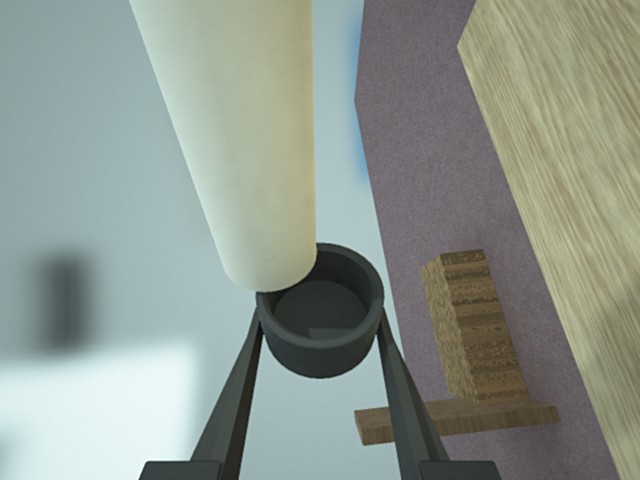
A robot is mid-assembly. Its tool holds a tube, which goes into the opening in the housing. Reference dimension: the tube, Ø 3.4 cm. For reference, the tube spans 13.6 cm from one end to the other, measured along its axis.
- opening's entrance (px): (320, 286)
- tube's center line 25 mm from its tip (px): (260, 198)
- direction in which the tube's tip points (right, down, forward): [0.00, 0.72, 0.69]
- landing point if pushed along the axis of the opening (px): (271, 258)
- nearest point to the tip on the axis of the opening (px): (320, 281)

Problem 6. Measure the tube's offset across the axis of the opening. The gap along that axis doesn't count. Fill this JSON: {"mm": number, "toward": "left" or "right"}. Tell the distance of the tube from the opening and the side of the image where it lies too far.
{"mm": 16, "toward": "left"}

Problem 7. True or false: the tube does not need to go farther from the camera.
True

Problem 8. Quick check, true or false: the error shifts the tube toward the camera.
False

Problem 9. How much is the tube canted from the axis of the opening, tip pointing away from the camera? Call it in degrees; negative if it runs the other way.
0
